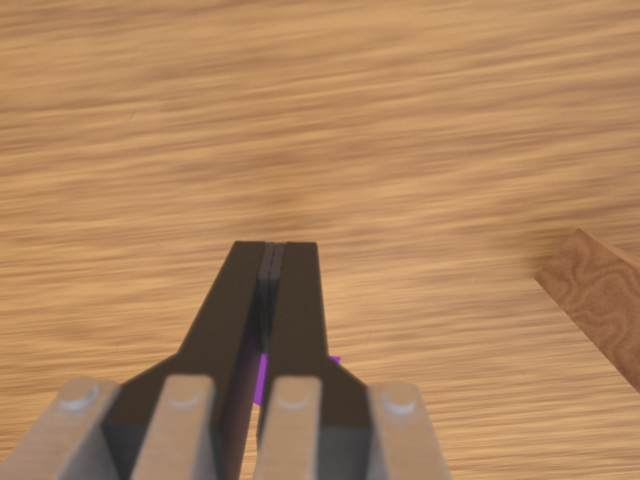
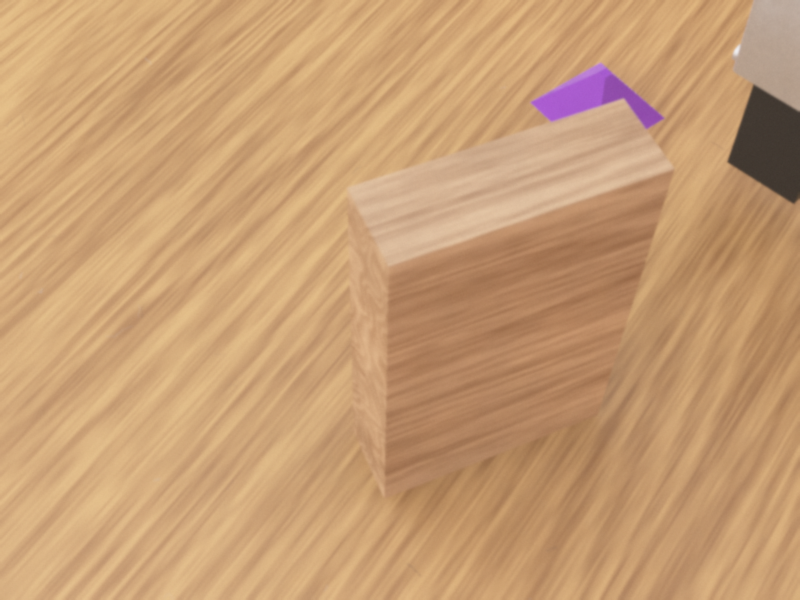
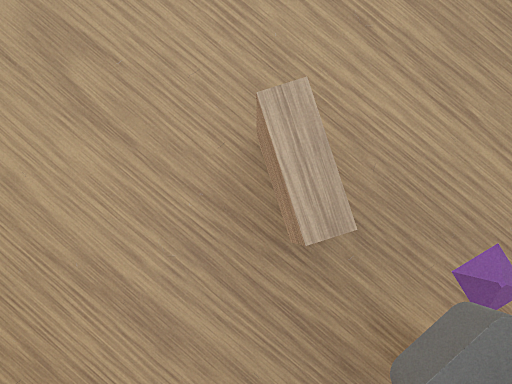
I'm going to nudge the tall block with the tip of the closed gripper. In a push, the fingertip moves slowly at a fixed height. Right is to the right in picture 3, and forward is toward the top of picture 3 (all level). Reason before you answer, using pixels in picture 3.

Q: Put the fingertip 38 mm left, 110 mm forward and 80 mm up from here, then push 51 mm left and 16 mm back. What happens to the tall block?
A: Center of mass: (297, 173)
Path: (378, 138) to (254, 177)
The push is 102 mm up, and the edge of the base is 11 mm past the center of mass.
Tipping takes table friction over about 0.1, and most tables have more.
Answer: It starts to tip over.
